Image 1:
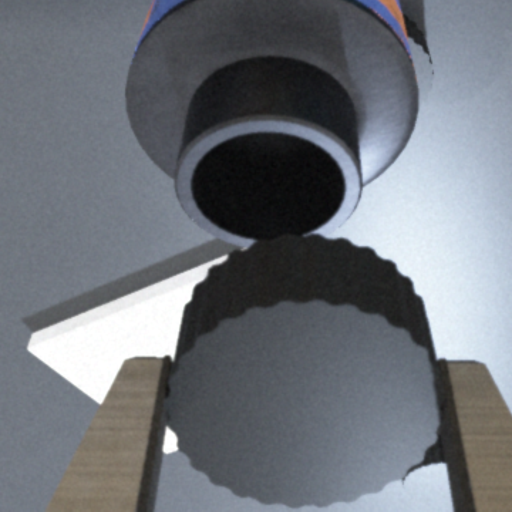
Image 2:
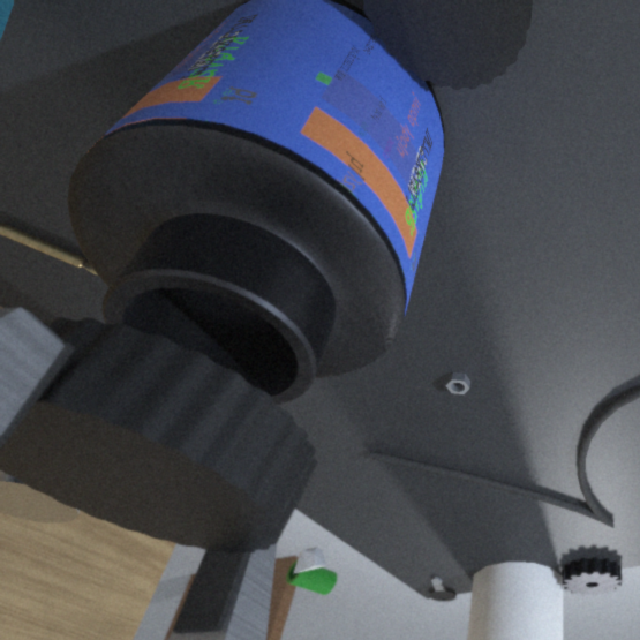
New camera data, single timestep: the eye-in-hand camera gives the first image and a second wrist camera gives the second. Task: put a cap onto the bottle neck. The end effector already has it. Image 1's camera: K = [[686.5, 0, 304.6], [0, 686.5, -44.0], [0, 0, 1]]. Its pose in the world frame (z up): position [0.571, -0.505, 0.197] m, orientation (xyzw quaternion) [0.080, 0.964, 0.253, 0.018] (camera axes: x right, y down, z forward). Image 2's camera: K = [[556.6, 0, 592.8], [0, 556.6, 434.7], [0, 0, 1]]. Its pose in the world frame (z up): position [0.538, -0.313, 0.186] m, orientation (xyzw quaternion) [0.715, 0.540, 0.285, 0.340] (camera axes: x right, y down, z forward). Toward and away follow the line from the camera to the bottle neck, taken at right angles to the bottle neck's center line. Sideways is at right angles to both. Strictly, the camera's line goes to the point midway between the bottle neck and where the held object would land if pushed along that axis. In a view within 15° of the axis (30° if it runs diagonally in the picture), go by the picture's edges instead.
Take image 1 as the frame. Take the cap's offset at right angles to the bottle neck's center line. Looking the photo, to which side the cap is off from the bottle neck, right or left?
Right

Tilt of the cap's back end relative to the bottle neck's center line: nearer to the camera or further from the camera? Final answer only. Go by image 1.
Nearer

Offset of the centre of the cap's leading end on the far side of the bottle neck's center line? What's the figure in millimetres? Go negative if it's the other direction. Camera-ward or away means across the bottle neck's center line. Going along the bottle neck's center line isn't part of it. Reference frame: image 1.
8.4

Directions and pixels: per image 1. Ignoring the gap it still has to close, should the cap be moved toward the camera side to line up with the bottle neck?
Yes
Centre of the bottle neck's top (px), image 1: (268, 189)
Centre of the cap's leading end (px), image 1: (304, 335)
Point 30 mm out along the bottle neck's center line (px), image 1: (260, 339)
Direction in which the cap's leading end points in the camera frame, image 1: [-0.01, -0.32, 0.95]
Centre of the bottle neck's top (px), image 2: (215, 349)
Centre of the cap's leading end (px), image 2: (183, 417)
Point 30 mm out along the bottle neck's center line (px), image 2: (148, 475)
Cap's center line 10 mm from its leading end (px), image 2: (145, 468)
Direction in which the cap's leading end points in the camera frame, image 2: [0.15, -0.79, 0.59]
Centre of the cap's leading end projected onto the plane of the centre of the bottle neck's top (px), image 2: (235, 318)
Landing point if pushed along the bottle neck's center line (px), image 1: (303, 219)
